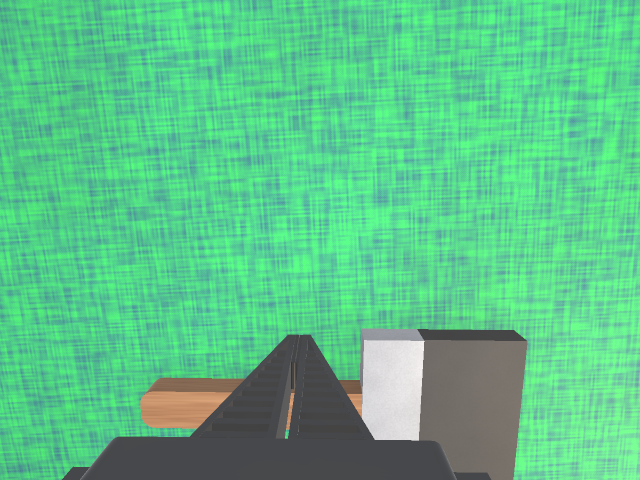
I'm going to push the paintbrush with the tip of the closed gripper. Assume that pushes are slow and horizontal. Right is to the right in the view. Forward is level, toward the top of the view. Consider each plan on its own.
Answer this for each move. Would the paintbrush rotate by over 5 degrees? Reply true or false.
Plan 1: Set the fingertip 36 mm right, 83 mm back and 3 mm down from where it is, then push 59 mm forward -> false
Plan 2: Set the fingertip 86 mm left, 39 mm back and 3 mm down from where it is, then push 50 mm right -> false
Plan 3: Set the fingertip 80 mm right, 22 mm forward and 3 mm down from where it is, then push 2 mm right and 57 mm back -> true
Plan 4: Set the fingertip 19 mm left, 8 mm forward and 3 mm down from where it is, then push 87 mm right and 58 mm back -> false
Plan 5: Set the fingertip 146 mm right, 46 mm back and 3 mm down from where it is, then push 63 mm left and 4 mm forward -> false
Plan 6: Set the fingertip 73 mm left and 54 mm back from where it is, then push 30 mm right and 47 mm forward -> true
